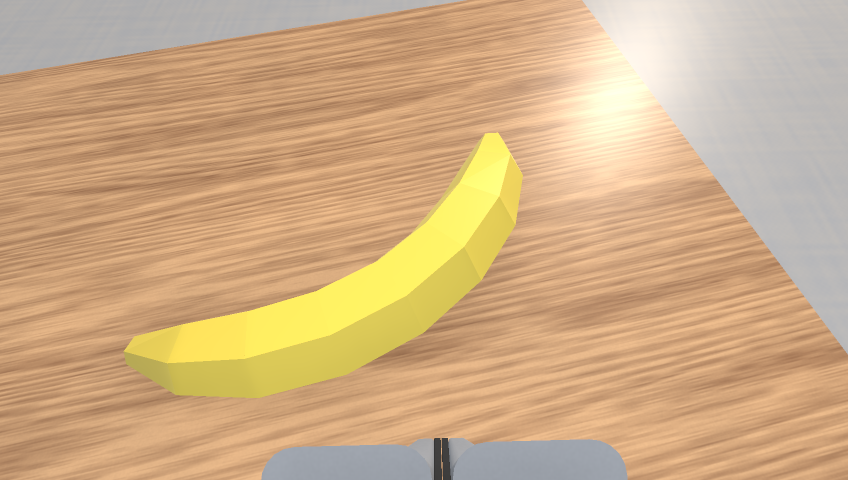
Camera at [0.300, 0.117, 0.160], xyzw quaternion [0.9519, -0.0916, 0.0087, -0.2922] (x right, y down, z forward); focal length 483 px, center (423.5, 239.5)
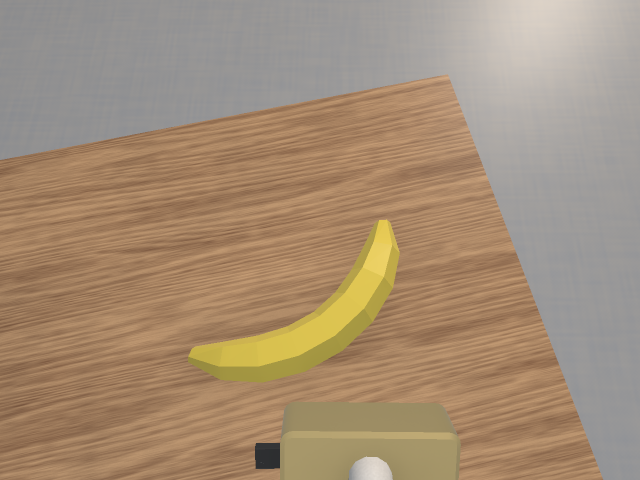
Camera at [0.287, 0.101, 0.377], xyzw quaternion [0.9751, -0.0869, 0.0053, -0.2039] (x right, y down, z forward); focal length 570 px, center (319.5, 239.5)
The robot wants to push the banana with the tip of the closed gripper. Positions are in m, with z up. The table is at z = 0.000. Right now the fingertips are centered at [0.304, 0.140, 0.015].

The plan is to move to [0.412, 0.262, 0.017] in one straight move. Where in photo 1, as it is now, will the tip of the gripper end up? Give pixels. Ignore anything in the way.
[631, 107]

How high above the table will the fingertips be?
0.017 m

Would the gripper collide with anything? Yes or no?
No
